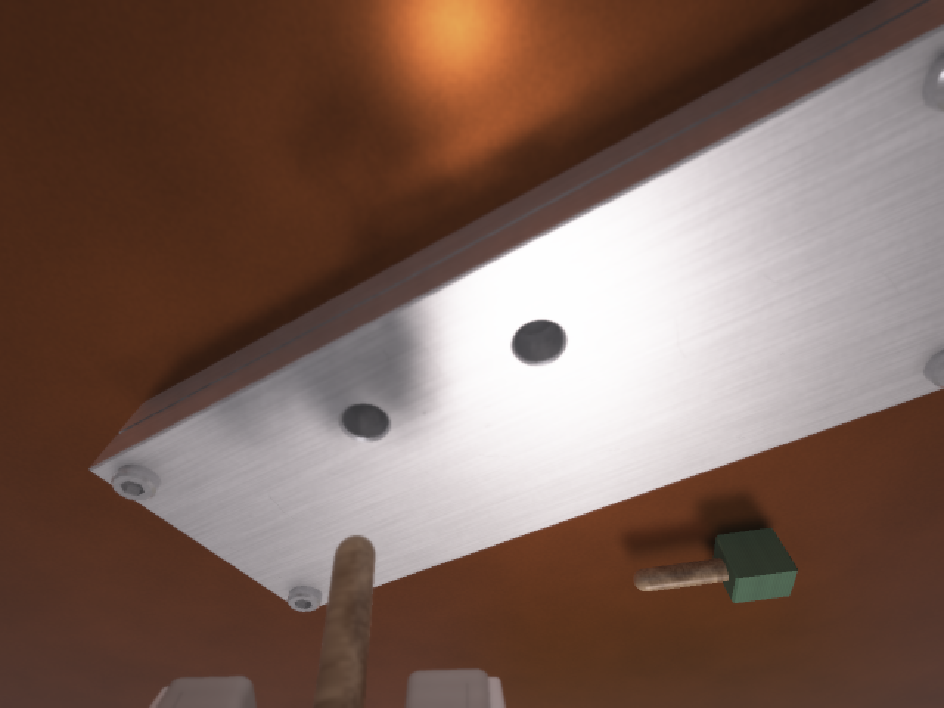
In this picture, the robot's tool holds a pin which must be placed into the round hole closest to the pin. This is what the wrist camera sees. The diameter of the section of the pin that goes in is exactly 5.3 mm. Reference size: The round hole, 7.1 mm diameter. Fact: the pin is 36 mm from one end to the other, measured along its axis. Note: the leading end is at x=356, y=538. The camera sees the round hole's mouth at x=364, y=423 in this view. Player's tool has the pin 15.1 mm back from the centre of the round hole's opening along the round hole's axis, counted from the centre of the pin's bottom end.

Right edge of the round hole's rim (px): x=387, y=427
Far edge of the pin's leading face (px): x=355, y=543
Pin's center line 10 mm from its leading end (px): x=348, y=614
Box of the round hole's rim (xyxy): [341, 405, 388, 439]
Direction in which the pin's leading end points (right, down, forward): [-0.10, -0.59, 0.80]
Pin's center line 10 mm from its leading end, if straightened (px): x=342, y=613
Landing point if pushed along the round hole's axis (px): x=372, y=456

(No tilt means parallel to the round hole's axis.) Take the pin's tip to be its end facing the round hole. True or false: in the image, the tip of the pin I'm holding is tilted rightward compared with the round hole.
False

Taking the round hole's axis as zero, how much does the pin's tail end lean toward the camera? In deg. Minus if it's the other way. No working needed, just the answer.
-1

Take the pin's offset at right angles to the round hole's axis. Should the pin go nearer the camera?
Yes

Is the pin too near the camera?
No

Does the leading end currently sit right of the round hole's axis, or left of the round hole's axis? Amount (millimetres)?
Right, 2.2 mm

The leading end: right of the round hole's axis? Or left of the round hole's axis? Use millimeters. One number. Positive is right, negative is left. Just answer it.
2.2
